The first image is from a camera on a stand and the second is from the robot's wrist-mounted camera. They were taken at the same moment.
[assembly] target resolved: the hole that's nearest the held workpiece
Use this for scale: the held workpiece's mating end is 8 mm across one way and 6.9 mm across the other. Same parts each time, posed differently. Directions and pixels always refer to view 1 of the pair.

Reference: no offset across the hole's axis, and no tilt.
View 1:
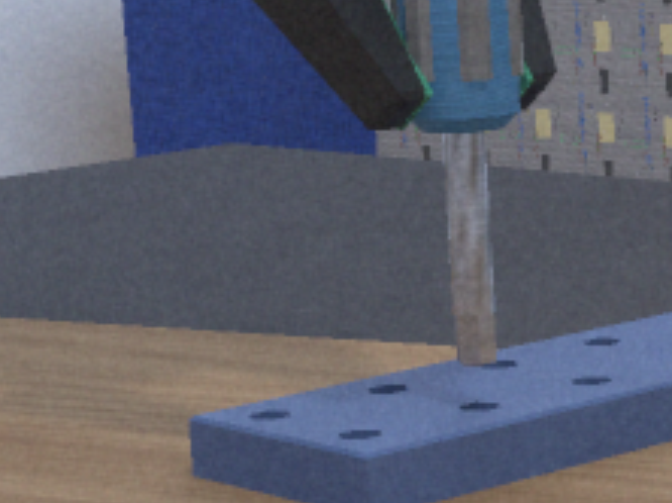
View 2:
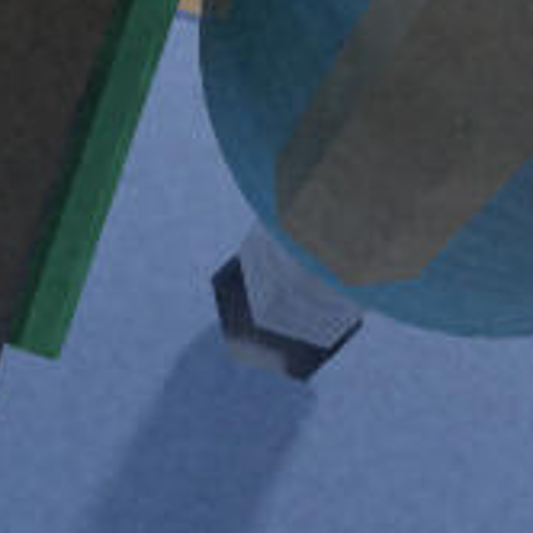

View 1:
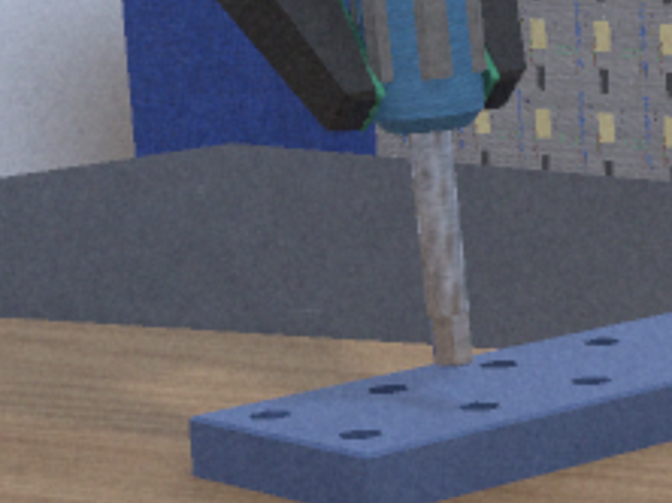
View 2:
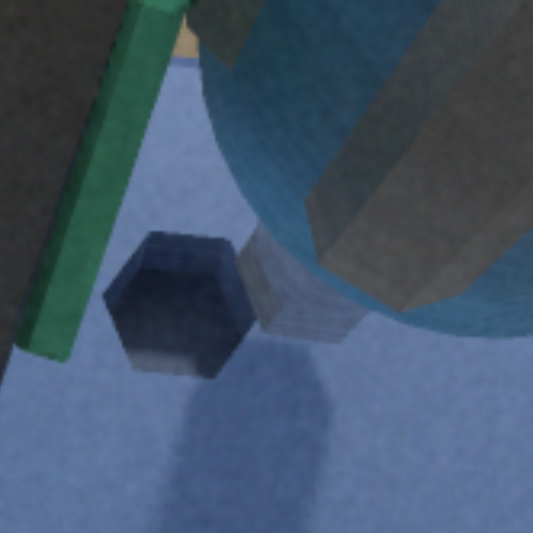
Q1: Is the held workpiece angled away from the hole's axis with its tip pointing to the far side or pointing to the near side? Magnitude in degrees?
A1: 0 degrees
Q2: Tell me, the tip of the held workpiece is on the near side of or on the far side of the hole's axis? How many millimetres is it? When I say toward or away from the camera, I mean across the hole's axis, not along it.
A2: 4 mm to the near side
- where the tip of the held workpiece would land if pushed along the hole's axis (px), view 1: (456, 412)

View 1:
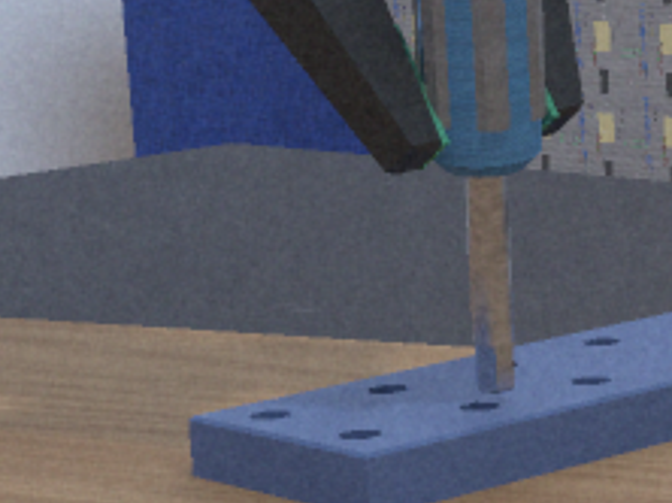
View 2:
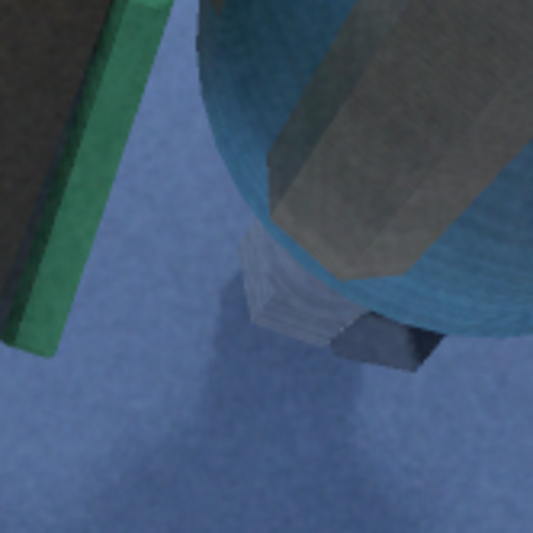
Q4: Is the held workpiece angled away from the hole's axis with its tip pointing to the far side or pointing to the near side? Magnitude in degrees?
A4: 11 degrees to the far side
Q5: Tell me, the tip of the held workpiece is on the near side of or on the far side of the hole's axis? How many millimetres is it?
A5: 3 mm to the far side
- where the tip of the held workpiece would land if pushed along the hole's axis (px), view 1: (497, 402)
